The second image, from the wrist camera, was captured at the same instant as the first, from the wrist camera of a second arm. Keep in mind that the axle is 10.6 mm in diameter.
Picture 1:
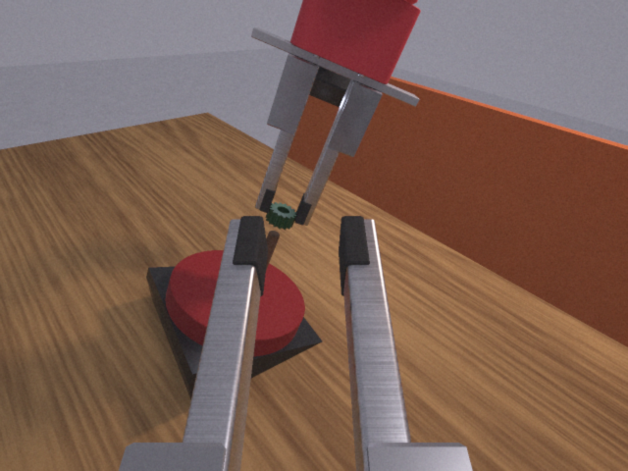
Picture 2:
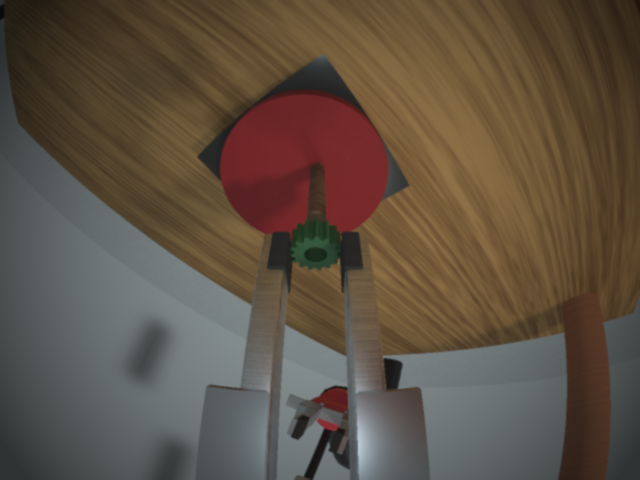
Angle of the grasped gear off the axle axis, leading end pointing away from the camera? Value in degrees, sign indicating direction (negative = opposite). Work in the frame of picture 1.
6
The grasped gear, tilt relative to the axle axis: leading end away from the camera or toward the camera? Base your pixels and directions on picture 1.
Away
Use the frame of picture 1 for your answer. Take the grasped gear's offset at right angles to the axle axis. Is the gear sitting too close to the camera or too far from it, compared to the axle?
Too close
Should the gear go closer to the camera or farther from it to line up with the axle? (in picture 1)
Farther
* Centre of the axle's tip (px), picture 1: x=274, y=232
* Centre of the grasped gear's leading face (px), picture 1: x=279, y=221
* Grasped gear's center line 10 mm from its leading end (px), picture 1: x=282, y=212
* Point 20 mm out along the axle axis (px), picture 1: x=282, y=213
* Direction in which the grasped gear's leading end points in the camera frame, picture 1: [-0.36, 0.80, 0.49]
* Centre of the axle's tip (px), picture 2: x=316, y=219
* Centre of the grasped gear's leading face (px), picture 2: x=316, y=236
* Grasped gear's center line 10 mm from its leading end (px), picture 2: x=315, y=251
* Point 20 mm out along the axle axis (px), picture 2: x=316, y=243
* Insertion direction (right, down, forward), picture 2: [-0.01, -0.67, 0.74]
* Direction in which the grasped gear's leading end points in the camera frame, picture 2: [0.00, -0.74, 0.67]
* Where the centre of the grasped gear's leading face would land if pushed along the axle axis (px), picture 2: x=316, y=221
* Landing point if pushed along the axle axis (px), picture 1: x=274, y=233
